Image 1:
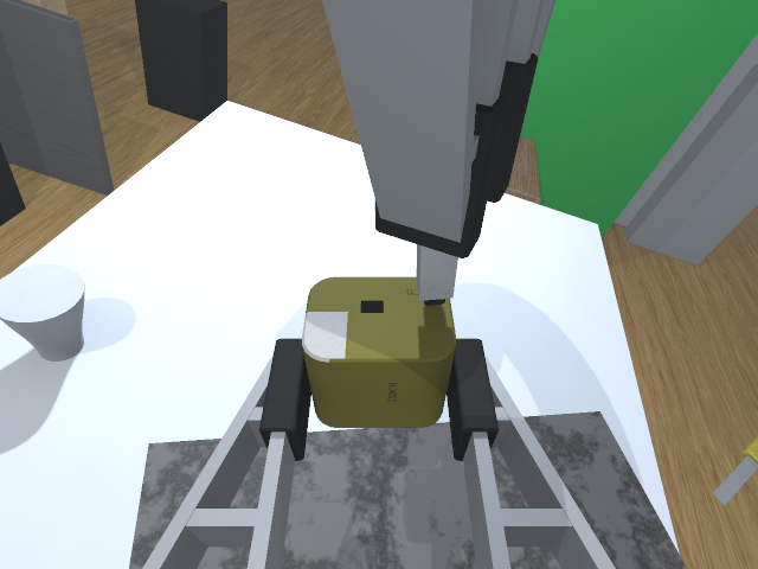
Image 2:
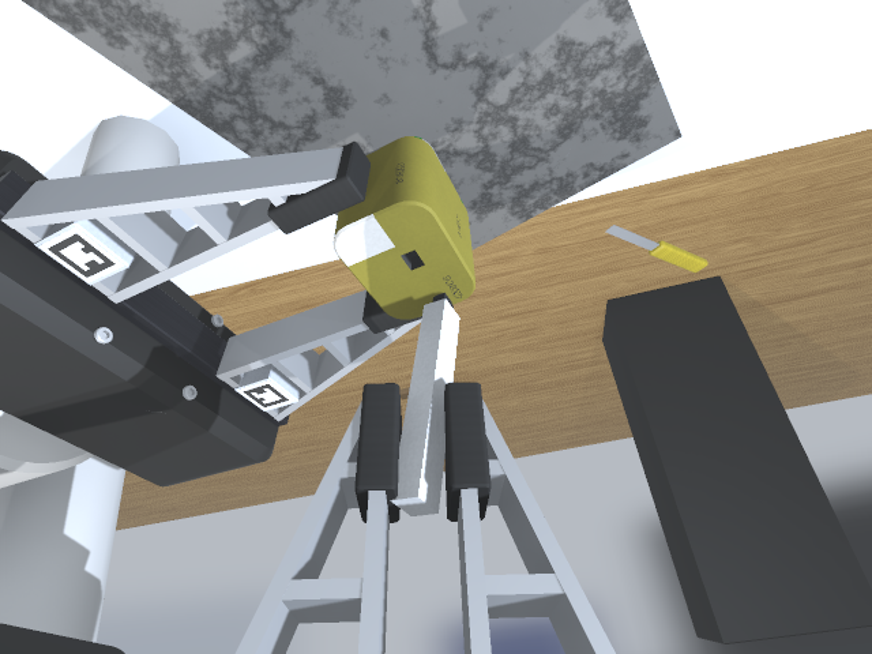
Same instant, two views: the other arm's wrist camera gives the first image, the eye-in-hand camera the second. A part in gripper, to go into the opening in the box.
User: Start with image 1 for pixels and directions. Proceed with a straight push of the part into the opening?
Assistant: No. Swing the part's tail end 2° right and 7° away from the camera, pivoting on its tip. Roll it 3° clockwise, as seen from its tail end. Shift the part 15.4 mm left and 2.6 mm toward the camera. Then guide it straight in.
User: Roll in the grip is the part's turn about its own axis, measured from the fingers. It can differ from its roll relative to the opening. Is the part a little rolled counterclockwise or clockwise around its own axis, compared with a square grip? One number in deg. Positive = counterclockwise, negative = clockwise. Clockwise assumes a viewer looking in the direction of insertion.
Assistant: 31
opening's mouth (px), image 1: (372, 306)
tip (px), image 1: (433, 301)
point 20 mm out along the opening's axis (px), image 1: (371, 245)
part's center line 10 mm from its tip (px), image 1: (435, 276)
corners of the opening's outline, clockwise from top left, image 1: (361, 300), (383, 300), (383, 312), (360, 312)
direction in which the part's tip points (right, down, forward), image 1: [0.05, 0.61, 0.79]
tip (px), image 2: (444, 297)
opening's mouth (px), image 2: (413, 260)
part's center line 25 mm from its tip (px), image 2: (433, 369)
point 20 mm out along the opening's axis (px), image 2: (412, 316)
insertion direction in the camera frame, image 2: [-0.03, -0.74, 0.67]
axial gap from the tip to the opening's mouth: 0.4 mm
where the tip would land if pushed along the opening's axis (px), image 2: (443, 296)
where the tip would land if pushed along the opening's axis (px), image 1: (433, 302)
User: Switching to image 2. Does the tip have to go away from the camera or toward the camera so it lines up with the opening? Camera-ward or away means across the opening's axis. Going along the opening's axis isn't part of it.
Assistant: toward
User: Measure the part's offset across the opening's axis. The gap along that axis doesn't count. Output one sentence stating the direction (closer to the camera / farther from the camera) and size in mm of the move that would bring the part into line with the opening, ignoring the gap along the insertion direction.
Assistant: Move it 13.4 mm closer to the camera.
